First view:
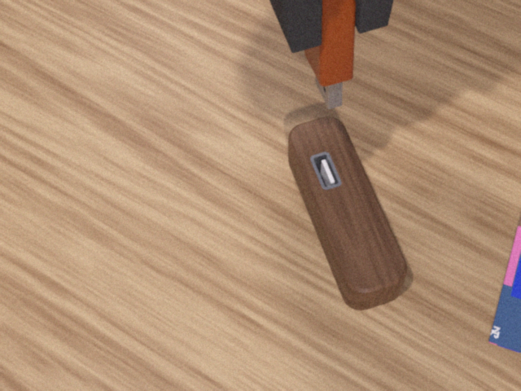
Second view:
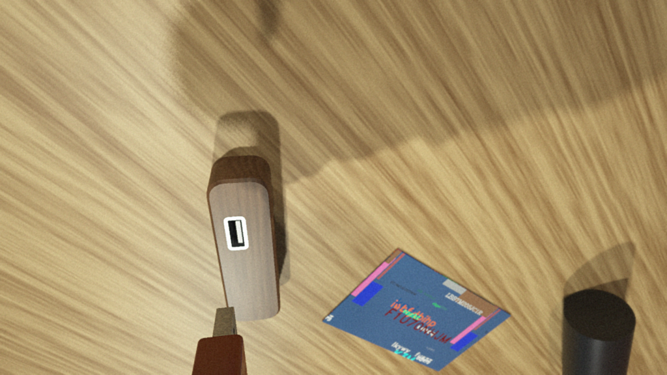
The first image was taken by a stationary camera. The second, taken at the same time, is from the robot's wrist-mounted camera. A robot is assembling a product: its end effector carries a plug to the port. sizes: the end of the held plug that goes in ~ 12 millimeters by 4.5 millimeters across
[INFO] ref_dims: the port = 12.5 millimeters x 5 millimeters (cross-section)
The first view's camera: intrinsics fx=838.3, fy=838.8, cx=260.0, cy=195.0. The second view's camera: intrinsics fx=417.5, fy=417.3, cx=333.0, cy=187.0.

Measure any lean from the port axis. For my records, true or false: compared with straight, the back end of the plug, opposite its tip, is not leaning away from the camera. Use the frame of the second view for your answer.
True
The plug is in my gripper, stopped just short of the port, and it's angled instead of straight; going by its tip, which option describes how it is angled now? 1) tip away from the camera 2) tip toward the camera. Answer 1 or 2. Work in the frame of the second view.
1
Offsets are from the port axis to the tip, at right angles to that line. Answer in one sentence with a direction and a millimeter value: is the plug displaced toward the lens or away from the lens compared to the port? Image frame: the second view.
It is displaced 3 mm toward the lens.
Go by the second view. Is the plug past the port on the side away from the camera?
No
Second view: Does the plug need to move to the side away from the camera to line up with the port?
Yes
